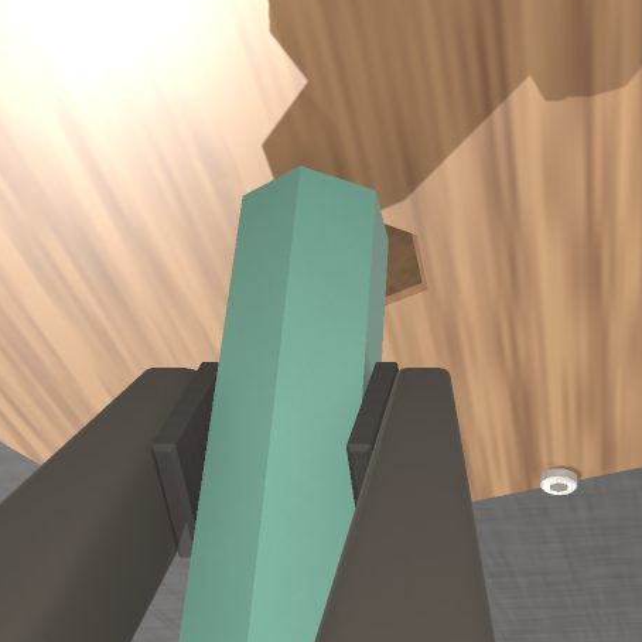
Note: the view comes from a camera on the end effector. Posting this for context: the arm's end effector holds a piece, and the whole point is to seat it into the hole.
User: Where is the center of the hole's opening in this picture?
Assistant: [348, 263]
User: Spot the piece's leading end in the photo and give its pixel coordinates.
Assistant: [317, 219]
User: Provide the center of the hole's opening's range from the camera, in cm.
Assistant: 15.3 cm
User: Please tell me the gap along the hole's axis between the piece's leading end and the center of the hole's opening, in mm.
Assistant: 4.4 mm
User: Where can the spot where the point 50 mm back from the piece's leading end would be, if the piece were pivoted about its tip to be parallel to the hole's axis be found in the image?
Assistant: [255, 623]
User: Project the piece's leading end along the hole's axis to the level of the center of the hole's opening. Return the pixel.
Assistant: [322, 190]
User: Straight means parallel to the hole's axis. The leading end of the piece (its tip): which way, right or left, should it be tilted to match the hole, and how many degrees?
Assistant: Right, 2°
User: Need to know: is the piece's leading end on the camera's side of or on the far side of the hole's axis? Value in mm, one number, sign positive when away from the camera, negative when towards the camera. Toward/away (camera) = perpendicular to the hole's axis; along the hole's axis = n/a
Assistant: -12.6
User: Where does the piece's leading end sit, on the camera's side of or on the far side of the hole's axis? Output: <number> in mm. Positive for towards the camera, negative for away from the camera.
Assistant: 12.6
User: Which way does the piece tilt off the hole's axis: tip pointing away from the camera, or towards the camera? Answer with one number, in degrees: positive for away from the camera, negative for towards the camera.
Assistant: 1
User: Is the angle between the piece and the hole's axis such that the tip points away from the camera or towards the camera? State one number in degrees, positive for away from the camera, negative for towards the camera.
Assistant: 1
